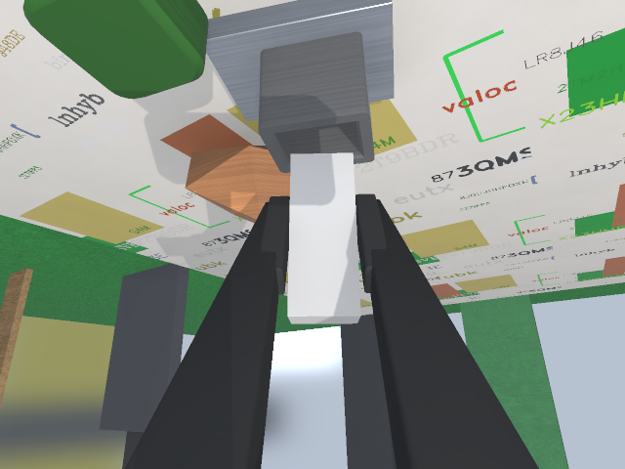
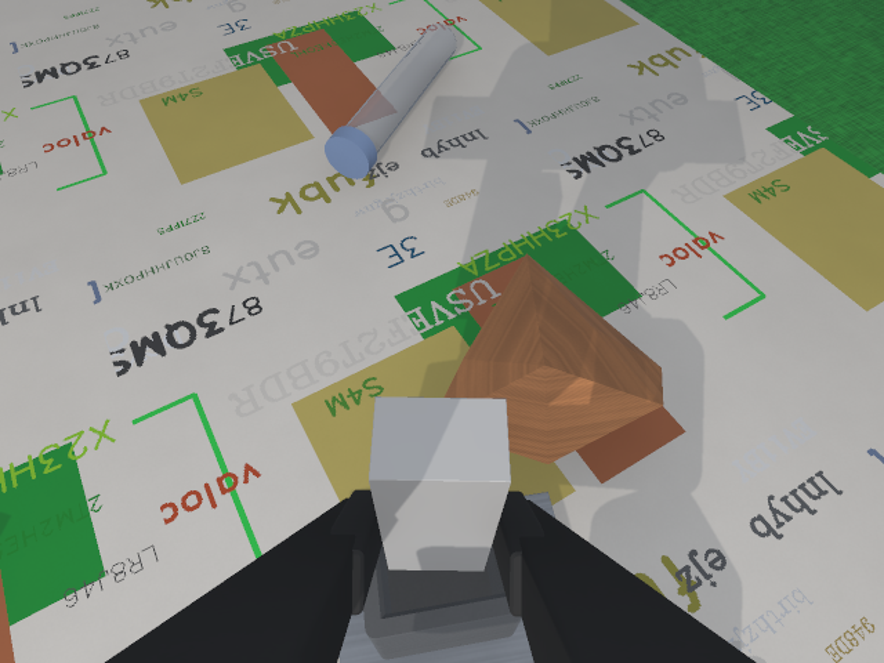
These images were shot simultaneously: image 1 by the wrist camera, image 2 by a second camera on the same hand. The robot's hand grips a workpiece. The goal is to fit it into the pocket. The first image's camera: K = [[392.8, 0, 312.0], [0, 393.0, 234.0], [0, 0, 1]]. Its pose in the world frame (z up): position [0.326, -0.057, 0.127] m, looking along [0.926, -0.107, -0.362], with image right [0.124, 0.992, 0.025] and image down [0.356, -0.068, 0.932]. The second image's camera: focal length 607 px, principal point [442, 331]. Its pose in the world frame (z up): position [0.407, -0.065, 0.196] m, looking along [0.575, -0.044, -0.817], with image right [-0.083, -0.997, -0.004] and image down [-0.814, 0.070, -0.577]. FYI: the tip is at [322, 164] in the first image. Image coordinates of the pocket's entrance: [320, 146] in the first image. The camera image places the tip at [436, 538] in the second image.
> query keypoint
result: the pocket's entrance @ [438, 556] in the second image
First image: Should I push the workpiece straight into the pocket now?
Not yet. Roll the workpiece 10 degrees anticlockwise, as seen from its tail end. Then push it straight in.
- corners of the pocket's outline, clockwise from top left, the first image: [274, 135], [356, 123], [361, 156], [289, 166]
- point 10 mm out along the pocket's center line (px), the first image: [320, 170]
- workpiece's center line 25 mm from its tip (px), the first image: [322, 227]
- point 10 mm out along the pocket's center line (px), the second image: [438, 544]
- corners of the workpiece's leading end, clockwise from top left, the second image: [392, 508], [481, 509], [483, 571], [388, 569]
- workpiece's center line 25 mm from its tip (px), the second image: [437, 503]
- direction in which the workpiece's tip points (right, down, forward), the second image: [-0.02, 0.57, 0.82]
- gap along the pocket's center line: 6 mm
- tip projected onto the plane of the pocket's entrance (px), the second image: [436, 546]
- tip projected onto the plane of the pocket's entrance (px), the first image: [321, 150]
